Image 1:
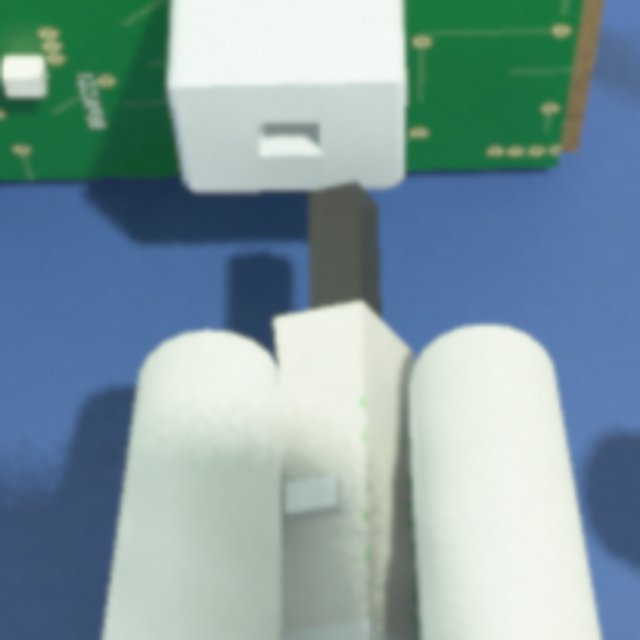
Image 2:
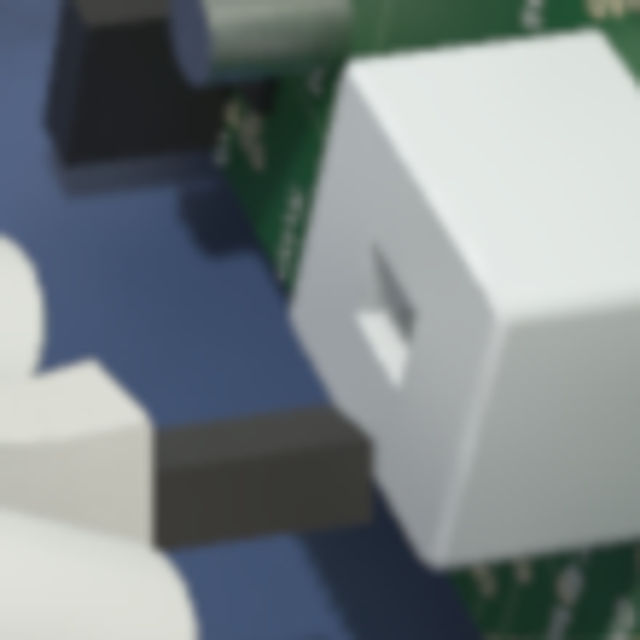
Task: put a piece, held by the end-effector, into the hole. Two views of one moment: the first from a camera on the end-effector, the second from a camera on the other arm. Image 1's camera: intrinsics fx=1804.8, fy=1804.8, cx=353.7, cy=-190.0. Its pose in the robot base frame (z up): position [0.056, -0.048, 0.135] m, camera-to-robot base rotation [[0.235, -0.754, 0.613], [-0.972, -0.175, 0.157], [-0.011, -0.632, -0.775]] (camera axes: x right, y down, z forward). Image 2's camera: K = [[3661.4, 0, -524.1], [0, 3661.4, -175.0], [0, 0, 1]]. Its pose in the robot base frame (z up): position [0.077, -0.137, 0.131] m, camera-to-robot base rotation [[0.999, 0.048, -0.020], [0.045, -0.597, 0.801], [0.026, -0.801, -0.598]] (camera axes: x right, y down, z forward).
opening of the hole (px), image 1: (290, 138)
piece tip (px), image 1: (343, 196)
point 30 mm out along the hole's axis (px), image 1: (289, 613)
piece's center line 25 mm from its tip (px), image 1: (350, 580)
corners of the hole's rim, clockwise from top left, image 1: (258, 124), (319, 123), (321, 152), (261, 153)
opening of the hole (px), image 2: (386, 314)
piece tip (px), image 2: (355, 461)
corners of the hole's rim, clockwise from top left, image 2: (374, 244), (415, 313), (397, 384), (358, 315)
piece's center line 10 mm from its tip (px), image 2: (121, 495)
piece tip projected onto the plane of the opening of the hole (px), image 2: (401, 454)
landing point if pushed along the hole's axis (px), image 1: (343, 169)

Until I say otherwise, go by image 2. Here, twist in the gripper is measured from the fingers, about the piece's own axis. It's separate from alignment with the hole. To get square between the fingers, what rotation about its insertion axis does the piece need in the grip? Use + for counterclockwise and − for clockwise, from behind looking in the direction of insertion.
-22.3°

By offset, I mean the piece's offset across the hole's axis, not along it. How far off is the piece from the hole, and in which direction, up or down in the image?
6 mm down

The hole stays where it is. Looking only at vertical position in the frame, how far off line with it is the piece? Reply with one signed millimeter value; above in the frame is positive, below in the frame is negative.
-6 mm

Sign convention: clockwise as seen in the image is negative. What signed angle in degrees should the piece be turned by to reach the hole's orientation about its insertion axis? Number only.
-21.9

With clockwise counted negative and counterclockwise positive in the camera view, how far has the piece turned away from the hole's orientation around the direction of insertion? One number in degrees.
+21.9°

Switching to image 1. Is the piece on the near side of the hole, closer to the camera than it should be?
No

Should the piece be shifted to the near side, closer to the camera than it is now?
Yes

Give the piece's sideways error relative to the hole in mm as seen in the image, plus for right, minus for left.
+4 mm
